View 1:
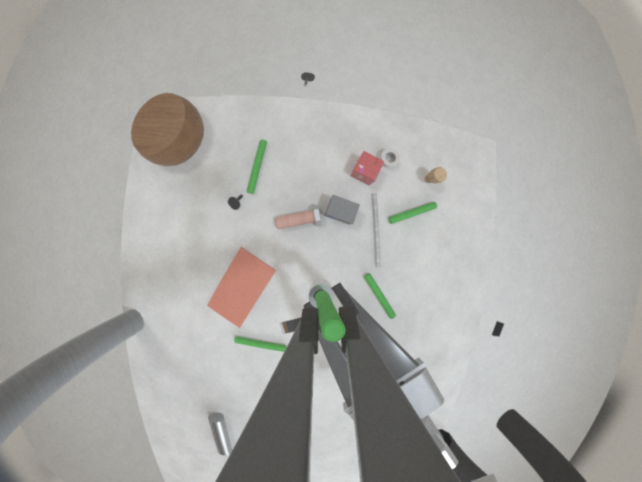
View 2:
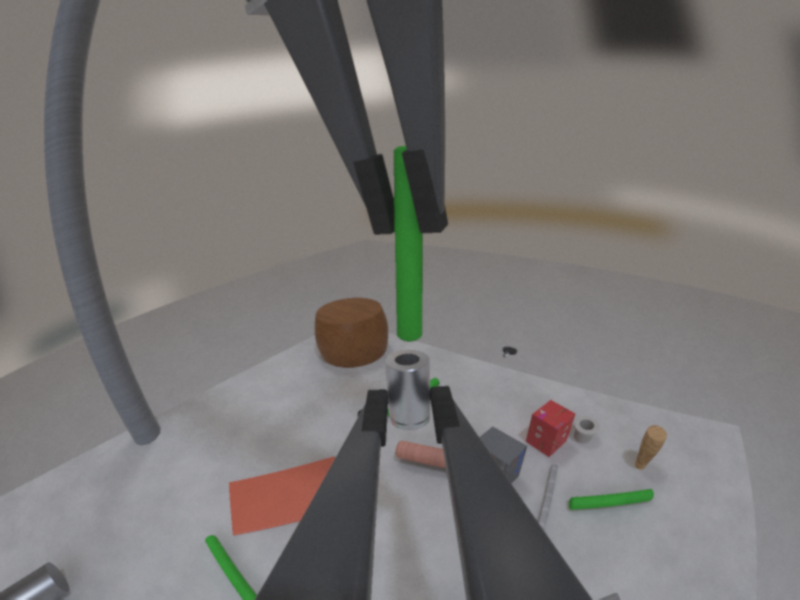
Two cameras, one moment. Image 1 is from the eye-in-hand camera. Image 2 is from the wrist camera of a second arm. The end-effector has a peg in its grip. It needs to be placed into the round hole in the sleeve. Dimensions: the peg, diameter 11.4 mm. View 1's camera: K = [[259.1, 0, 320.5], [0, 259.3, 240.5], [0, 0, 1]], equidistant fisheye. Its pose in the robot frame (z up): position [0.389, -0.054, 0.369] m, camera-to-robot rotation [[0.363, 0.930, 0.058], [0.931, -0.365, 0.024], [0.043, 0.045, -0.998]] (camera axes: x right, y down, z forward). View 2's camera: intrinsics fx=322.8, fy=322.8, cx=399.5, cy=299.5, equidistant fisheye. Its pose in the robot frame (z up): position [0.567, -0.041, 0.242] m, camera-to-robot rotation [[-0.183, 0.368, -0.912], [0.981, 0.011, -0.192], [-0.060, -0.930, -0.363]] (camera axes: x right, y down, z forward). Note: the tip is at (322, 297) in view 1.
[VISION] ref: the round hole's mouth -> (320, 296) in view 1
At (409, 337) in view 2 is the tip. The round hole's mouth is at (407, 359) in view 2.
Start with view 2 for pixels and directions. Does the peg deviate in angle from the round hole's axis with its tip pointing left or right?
left
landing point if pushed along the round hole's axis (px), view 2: (410, 358)
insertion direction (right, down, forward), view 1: [-0.01, 0.01, 1.00]

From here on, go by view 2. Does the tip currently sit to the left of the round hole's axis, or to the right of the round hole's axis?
right

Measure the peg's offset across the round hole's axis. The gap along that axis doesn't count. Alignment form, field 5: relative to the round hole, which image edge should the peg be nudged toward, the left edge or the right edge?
Left edge
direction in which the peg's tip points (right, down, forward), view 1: [-0.06, 0.01, 1.00]
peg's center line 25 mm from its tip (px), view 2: (409, 283)
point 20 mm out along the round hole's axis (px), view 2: (404, 318)
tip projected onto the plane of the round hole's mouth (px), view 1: (322, 294)
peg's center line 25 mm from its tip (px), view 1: (324, 304)

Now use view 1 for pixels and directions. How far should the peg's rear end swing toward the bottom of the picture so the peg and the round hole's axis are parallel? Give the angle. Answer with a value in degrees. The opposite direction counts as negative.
0

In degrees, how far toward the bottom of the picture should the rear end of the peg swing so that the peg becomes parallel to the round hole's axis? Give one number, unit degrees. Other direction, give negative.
0

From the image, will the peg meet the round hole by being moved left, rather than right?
Yes

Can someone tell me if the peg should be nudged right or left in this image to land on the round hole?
It should be nudged left.
